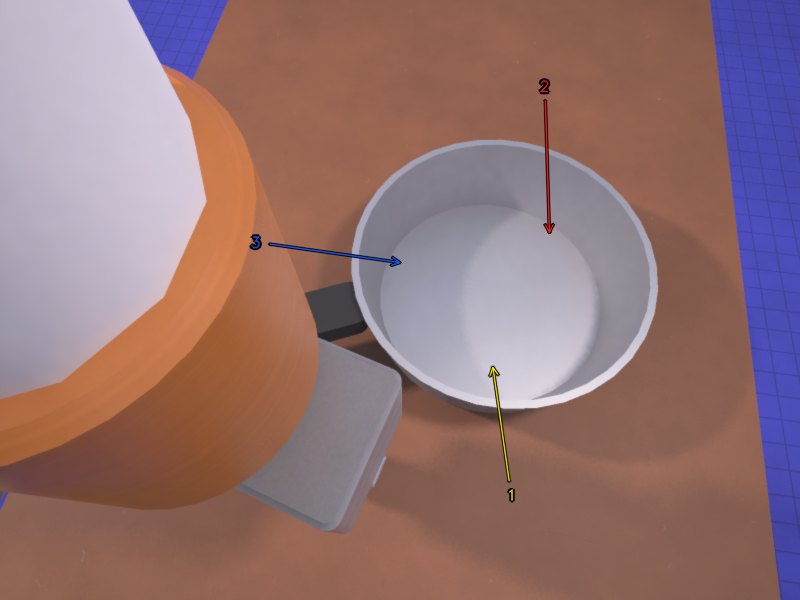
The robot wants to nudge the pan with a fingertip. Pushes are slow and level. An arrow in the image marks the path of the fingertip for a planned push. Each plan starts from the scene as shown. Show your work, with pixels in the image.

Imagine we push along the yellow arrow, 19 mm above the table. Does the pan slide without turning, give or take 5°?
Center of mass: (481, 289)
Path: (509, 481) to (492, 367)
The line of the push goes through the center of mass.
That leaves almost no lever to turn it.
Answer: Yes.

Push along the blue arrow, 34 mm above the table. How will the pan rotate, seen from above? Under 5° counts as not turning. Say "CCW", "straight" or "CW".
Center of mass: (481, 289)
Path: (269, 244) to (399, 262)
The line of the push goes through the center of mass.
That leaves almost no lever to turn it.
Answer: straight
